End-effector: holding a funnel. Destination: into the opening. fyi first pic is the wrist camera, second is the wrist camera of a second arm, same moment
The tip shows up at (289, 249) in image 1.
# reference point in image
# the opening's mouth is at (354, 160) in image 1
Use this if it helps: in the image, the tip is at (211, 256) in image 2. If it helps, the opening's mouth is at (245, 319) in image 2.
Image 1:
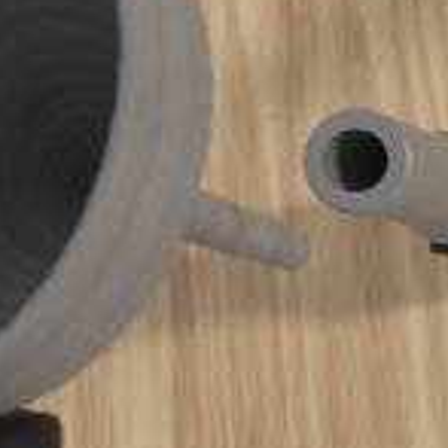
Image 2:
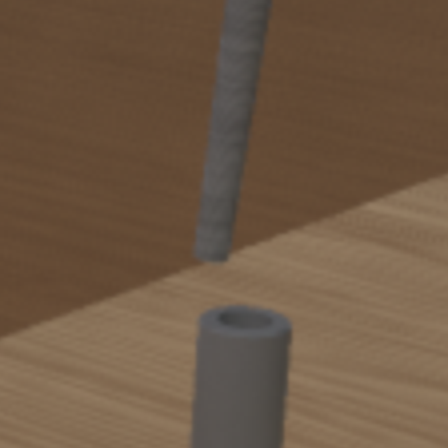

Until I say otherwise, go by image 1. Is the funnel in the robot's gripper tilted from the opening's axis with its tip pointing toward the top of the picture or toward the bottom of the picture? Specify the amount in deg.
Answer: down, 5°

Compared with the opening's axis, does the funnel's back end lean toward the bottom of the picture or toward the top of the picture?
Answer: up

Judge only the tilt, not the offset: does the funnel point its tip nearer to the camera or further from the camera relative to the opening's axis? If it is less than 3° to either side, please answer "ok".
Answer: ok

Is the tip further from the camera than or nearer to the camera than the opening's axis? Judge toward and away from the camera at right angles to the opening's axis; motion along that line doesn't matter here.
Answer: further

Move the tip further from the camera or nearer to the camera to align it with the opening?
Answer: nearer
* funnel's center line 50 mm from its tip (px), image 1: (50, 164)
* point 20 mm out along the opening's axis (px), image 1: (284, 140)
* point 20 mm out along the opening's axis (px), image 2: (256, 172)
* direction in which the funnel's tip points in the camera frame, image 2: [-0.12, 0.92, 0.37]
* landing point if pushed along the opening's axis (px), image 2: (209, 291)
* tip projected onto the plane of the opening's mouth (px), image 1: (306, 251)

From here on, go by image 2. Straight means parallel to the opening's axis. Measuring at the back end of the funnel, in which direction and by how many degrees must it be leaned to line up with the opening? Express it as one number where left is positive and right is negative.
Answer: +4°

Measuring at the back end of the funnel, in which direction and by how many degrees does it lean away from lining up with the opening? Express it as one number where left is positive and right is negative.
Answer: -4°
